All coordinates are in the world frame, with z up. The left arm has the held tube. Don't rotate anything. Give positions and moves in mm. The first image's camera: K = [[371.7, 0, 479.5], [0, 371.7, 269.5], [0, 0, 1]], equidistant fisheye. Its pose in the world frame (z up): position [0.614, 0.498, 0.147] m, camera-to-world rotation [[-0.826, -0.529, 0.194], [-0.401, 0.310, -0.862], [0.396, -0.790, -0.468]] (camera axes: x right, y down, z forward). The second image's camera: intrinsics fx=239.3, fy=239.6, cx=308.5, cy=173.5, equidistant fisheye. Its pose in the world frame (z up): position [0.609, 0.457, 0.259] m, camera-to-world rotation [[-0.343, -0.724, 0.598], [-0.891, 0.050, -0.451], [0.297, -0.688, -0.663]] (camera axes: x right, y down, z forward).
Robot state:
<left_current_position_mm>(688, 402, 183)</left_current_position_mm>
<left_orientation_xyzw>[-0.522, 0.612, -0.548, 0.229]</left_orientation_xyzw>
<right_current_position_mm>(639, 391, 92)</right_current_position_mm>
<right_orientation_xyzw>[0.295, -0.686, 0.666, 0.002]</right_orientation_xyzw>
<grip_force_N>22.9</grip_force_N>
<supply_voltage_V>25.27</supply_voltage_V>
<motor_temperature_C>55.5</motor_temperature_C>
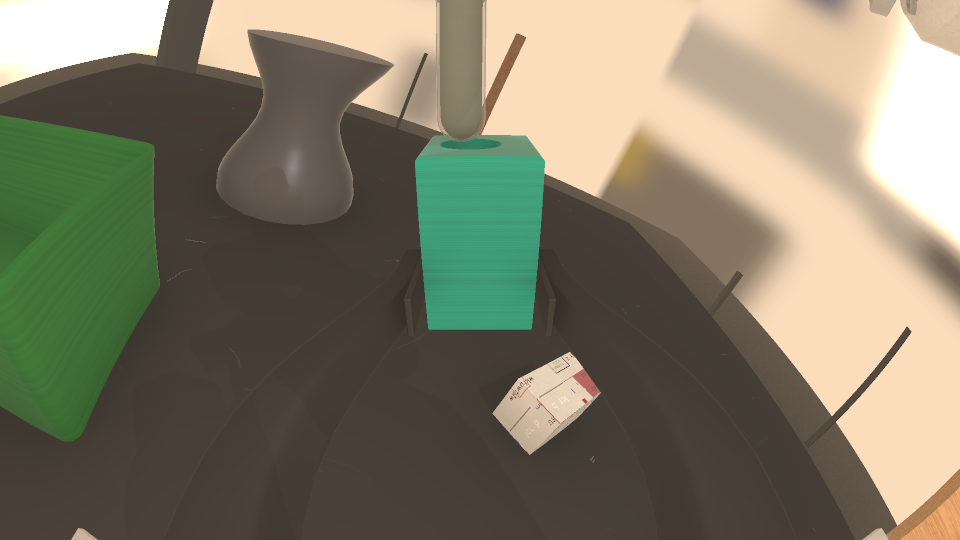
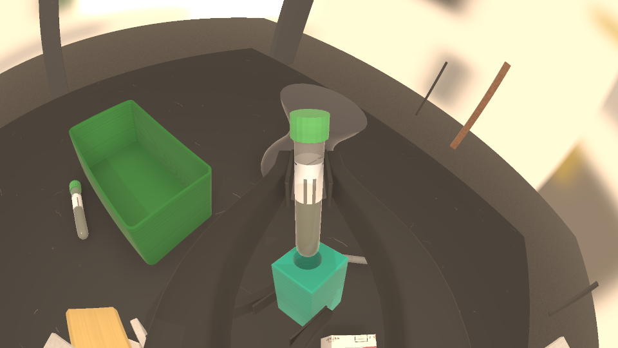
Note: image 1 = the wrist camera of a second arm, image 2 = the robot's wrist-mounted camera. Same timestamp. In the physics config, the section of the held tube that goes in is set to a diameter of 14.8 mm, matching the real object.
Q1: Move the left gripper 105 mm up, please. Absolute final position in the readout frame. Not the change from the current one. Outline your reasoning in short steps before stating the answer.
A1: Now at (688, 402, 183)
Move by (0, 0, 105)
x: 688 + 0 = 688
y: 402 + 0 = 402
z: 183 + 105 = 288
Final answer: (688, 402, 288)
